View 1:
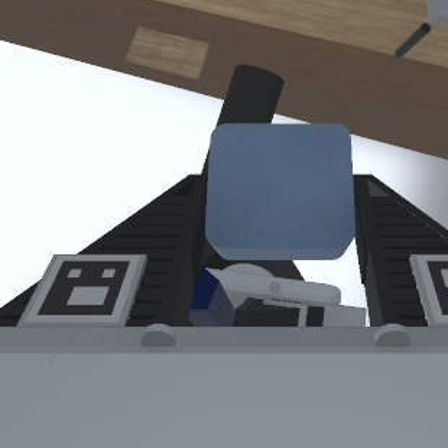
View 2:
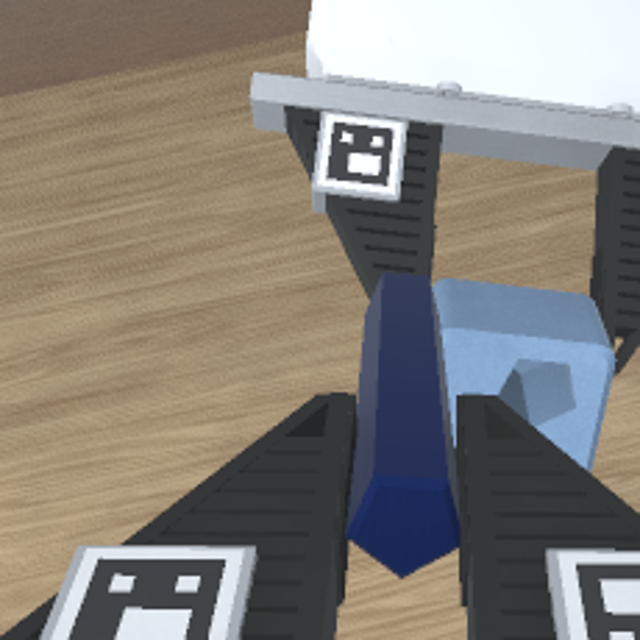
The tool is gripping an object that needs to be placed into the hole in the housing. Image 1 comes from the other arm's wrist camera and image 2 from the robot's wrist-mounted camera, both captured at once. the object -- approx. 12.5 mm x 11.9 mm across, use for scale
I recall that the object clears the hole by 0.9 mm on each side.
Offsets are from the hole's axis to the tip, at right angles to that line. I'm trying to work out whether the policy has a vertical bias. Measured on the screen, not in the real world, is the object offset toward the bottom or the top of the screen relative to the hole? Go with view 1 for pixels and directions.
Bottom
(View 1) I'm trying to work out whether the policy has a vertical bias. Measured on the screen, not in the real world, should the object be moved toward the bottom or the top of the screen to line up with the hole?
Top
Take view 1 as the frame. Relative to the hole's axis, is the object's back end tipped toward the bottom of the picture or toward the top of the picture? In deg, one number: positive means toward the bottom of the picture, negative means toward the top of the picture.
6.3
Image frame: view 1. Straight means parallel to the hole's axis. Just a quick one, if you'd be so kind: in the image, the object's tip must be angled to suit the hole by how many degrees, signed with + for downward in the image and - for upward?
+6.3°
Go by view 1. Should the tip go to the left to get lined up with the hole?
No
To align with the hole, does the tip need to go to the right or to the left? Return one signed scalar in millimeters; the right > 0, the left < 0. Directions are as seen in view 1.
25.9
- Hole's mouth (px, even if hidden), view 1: (295, 221)
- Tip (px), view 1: (193, 287)
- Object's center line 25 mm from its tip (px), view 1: (206, 303)
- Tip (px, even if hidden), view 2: (403, 303)
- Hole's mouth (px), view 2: (538, 392)
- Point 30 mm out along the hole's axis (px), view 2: (559, 491)
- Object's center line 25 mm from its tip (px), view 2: (404, 359)
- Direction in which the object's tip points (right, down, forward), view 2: [-0.02, -0.28, 0.96]
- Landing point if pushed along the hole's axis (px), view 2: (403, 293)
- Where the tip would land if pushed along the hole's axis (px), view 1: (191, 285)
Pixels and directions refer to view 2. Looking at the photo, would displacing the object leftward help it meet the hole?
No
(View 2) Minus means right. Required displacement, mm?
-21.3 mm
